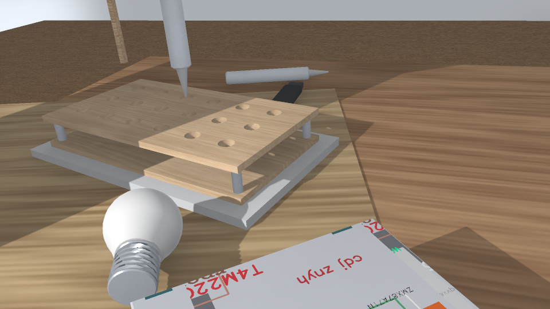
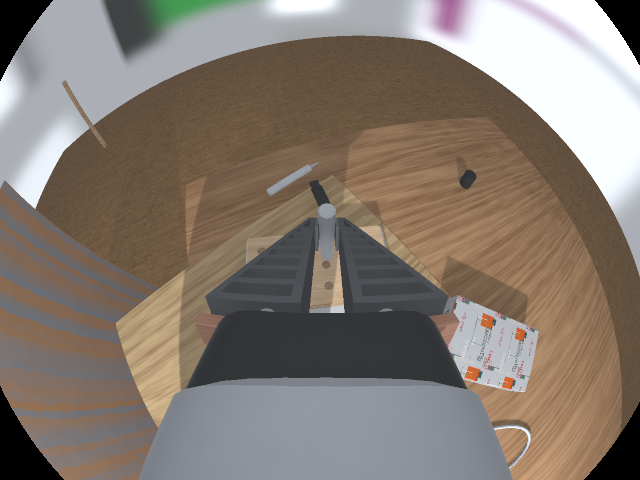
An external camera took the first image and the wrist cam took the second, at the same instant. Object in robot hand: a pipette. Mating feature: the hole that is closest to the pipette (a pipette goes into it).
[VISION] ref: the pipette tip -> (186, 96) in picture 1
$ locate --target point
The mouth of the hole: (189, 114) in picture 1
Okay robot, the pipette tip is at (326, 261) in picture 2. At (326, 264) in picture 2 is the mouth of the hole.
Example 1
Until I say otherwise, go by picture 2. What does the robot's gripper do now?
Shift the pipette 1 mm away from the camera. Then slide it straight in.
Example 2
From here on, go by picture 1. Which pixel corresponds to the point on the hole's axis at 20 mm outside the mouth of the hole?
(184, 81)
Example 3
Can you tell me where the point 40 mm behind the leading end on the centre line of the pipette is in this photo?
(175, 26)
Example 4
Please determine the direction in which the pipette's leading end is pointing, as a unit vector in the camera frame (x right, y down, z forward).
[0.06, 0.89, 0.46]
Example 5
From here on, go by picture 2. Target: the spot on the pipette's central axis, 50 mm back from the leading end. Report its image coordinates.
(326, 239)
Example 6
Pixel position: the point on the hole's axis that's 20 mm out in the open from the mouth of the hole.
(326, 257)
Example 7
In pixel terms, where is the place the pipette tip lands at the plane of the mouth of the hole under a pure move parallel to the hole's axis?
(326, 265)
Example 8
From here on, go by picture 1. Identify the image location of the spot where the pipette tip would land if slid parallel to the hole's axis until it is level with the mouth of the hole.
(189, 114)
